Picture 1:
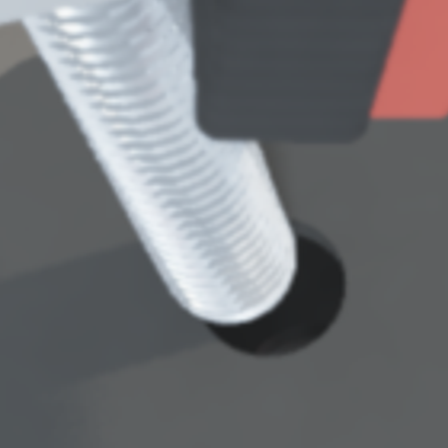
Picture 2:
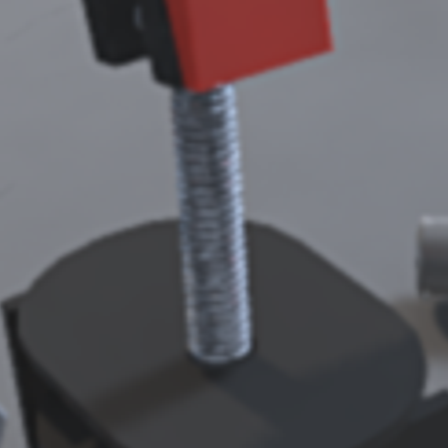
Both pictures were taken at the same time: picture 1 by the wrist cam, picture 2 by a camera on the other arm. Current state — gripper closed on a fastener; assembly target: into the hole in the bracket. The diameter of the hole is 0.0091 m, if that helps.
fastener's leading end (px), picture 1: (230, 261)
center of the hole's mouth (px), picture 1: (270, 285)
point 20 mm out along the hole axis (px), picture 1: (211, 134)
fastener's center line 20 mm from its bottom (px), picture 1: (167, 126)
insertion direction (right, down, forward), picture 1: [0.26, 0.49, 0.83]
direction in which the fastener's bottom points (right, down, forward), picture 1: [0.25, 0.44, 0.86]
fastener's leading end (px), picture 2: (219, 346)
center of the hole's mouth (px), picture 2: (220, 348)
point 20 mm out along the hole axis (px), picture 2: (203, 216)
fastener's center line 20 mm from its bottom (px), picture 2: (210, 209)
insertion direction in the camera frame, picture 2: [0.10, 0.90, 0.43]
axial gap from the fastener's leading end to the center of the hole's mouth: 1.9 mm
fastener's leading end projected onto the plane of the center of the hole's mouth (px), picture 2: (221, 358)
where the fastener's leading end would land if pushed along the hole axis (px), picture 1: (235, 274)
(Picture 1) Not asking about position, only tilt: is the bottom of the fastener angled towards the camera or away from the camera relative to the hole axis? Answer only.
away
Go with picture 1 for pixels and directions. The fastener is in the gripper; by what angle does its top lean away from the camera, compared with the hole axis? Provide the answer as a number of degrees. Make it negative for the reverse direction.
-3.2
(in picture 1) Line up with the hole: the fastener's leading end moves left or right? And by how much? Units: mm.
1.7 mm right
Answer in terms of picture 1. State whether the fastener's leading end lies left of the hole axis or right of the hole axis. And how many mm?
1.7 mm left
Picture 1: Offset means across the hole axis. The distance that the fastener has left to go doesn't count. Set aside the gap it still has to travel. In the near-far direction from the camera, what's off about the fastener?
It's too far from the camera.
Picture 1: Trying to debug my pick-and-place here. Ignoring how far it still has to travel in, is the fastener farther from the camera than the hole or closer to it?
Farther
